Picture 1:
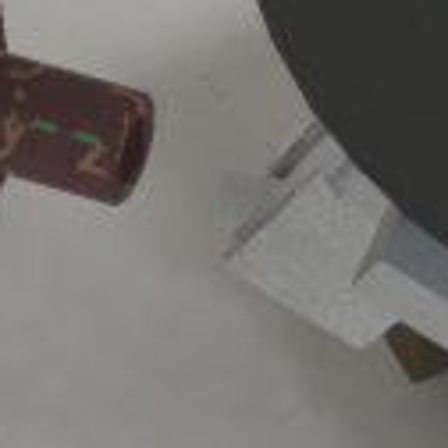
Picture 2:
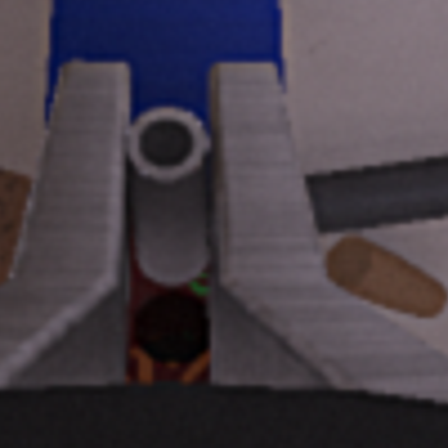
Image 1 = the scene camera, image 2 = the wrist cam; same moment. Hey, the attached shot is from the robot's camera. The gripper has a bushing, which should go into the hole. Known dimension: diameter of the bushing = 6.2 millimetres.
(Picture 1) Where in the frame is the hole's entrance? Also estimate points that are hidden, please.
(133, 150)
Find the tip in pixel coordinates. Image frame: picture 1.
(223, 194)
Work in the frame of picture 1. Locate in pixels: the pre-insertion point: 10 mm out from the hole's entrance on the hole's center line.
(221, 175)
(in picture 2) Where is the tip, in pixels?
(172, 251)
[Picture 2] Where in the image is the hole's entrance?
(173, 327)
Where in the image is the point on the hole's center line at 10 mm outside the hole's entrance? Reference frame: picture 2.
(174, 287)
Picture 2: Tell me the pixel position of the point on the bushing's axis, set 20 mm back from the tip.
(166, 154)
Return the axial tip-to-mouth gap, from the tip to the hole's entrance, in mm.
10.0 mm
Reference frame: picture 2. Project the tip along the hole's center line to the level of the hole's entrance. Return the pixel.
(172, 292)
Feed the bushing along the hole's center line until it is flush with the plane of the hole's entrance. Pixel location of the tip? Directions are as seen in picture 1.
(136, 169)
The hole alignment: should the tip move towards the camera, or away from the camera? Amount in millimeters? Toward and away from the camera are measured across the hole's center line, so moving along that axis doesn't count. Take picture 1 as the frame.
towards, 2.9 mm
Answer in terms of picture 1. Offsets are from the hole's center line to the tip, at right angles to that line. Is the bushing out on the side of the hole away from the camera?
Yes
